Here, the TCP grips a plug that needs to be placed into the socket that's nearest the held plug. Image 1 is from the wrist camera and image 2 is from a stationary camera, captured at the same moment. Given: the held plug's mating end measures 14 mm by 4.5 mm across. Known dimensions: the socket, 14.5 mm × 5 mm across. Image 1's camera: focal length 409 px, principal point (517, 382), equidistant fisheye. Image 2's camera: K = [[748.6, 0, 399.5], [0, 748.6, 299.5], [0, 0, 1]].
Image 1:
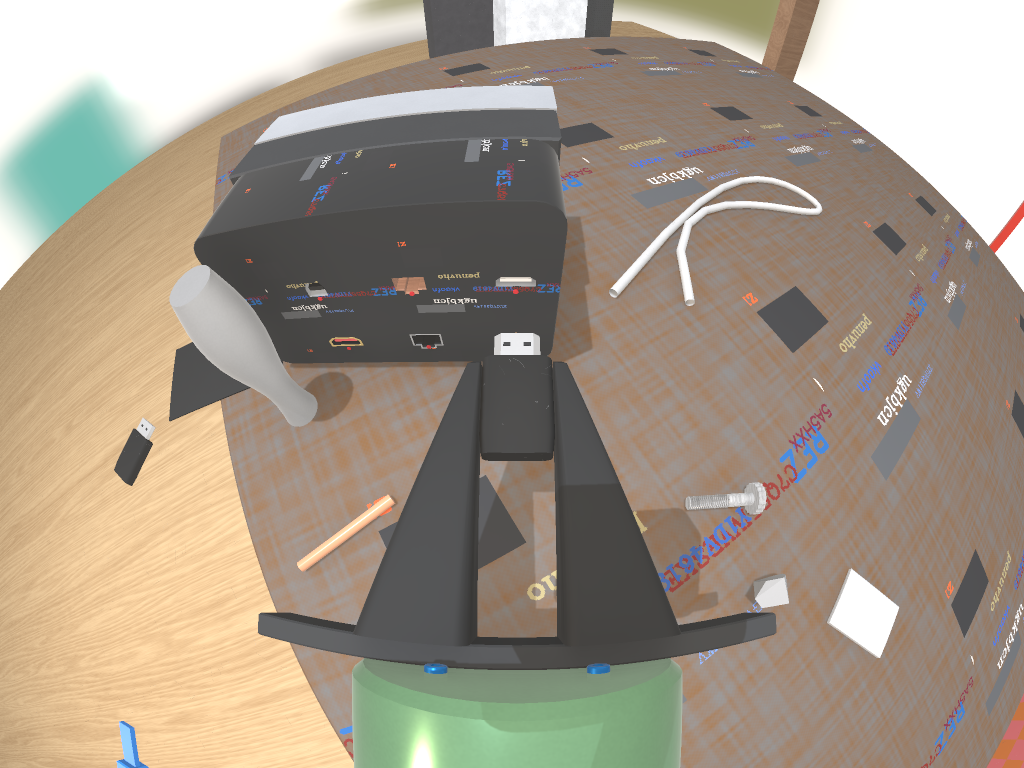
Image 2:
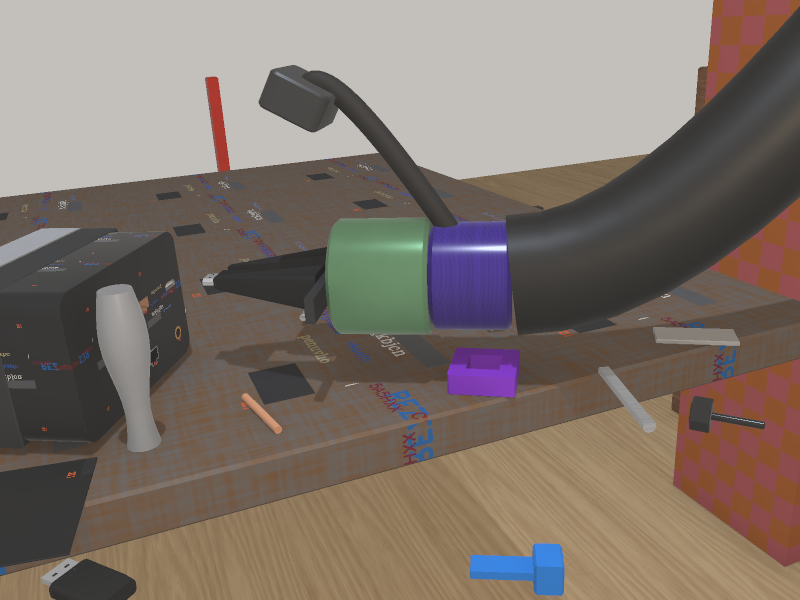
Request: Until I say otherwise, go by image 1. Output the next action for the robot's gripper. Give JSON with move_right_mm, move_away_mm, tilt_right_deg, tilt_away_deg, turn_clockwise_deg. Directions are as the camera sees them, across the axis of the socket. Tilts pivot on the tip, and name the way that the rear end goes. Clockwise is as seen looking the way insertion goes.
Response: {"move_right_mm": -0.5, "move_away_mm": 3.5, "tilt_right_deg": 0, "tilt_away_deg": 0, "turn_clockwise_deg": 0}
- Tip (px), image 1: (517, 336)
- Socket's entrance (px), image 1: (515, 281)
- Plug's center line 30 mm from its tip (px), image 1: (517, 426)
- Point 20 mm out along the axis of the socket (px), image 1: (515, 326)
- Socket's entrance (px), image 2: (170, 284)
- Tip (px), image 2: (206, 279)
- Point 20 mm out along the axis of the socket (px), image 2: (197, 284)
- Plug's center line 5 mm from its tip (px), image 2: (213, 279)
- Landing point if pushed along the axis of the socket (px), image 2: (169, 279)
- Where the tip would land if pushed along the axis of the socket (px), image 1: (517, 274)
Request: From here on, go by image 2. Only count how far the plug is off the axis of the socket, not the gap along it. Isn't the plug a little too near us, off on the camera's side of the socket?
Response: Yes
